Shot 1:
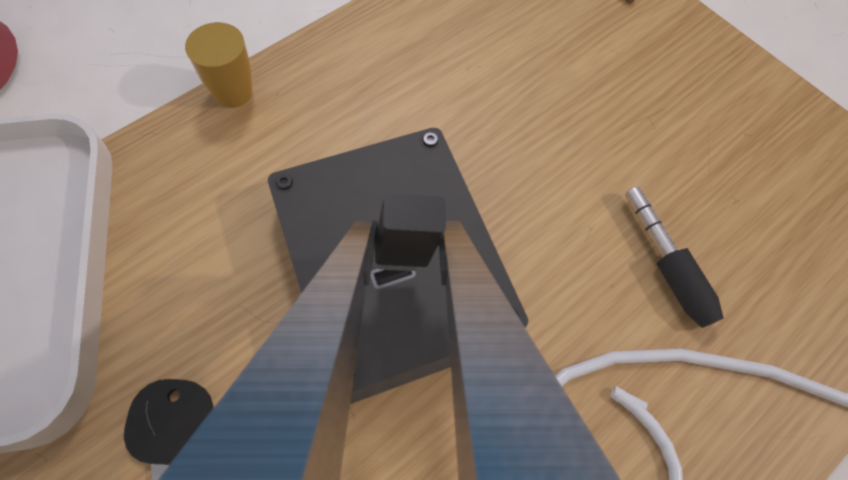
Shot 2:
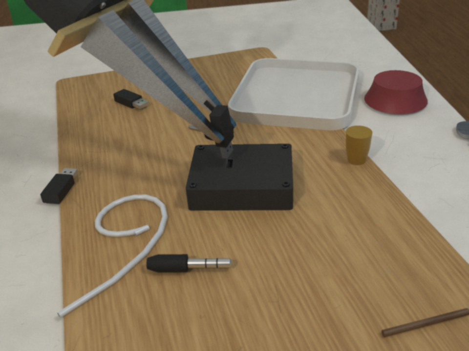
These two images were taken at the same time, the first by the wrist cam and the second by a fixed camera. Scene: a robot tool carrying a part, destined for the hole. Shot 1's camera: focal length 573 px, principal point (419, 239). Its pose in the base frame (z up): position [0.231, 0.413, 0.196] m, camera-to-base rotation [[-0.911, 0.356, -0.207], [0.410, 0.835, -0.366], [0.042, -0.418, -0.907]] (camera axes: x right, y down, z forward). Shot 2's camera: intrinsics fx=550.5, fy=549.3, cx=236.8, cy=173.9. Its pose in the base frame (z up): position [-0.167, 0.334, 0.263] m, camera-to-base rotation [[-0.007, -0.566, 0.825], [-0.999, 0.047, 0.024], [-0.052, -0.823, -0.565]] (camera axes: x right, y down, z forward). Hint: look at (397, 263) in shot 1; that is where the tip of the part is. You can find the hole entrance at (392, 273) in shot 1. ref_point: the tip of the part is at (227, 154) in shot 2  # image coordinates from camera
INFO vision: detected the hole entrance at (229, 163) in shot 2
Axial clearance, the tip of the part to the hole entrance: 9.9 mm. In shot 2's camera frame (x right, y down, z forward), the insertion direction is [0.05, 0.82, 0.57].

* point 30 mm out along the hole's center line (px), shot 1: (392, 235)
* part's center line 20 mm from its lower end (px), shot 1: (405, 241)
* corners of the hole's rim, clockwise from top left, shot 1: (372, 273), (407, 261), (412, 274), (377, 286)
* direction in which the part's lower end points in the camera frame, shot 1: [-0.14, 0.35, 0.93]
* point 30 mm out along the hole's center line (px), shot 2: (227, 131)
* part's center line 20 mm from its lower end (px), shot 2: (223, 133)
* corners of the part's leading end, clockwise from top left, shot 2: (228, 149), (233, 150), (227, 158), (222, 158)
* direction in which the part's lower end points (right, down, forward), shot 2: [0.16, 0.78, 0.61]
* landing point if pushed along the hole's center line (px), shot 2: (228, 164)
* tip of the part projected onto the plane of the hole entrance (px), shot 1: (397, 275)

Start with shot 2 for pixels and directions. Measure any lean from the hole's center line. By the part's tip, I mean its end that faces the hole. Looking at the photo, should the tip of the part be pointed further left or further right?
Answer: It should be pointed further left.

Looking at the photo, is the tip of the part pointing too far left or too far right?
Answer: It's pointing too far right.

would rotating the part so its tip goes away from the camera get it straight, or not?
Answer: no

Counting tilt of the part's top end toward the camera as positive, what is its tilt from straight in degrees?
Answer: 3°

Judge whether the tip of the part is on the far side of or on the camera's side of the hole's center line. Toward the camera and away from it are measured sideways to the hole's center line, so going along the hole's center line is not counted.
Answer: camera's side

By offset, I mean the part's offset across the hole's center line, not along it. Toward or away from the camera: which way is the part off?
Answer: Toward the camera

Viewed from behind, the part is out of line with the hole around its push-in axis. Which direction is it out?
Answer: Clockwise

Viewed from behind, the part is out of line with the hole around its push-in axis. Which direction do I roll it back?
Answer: Counterclockwise

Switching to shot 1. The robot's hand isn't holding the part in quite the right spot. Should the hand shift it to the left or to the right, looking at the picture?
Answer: It should shift it to the left.

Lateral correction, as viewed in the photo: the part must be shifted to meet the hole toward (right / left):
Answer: Left

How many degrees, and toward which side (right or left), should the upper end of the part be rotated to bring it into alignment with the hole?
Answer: 6° to the left
